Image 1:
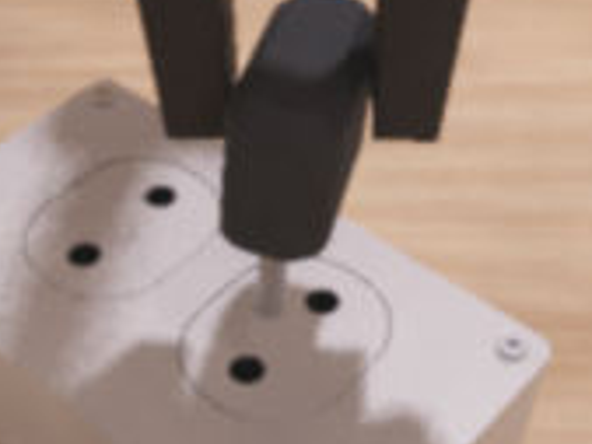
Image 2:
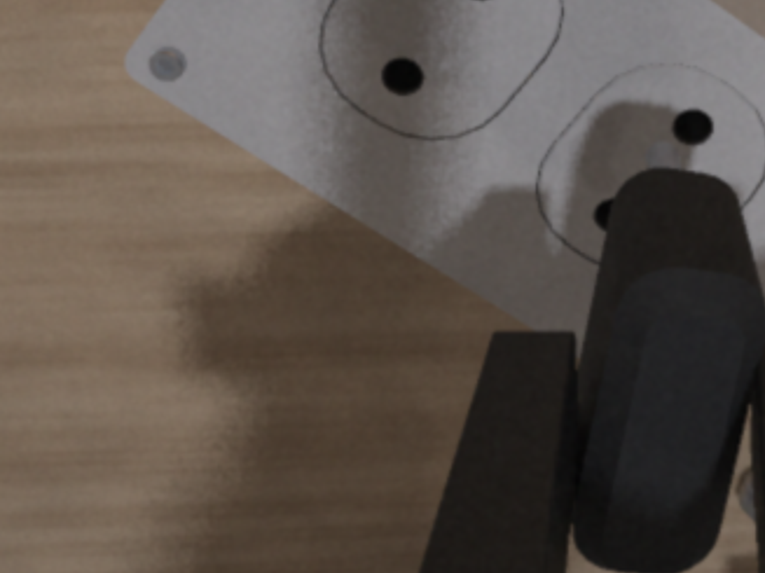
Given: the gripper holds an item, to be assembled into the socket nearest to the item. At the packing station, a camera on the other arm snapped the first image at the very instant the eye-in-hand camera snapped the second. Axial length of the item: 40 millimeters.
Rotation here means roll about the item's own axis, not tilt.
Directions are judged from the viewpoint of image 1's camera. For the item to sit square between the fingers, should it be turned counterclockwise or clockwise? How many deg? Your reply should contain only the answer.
counterclockwise, 11.6°

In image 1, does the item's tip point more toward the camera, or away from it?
away
